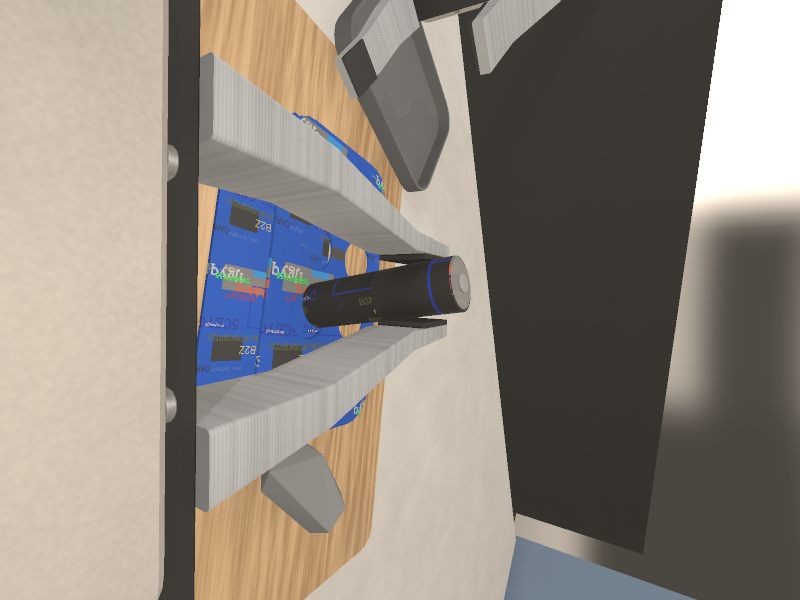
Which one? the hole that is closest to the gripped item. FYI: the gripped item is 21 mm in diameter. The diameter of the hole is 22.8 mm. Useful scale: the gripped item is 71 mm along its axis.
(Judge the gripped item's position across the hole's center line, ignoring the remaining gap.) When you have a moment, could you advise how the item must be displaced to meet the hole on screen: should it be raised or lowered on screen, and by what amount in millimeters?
Lowered, 4.7 mm

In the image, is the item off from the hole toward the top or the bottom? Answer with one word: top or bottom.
top

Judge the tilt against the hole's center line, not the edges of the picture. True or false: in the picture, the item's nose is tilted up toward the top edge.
False

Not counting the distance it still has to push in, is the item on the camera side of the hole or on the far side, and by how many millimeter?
On the camera side, 3.5 mm.
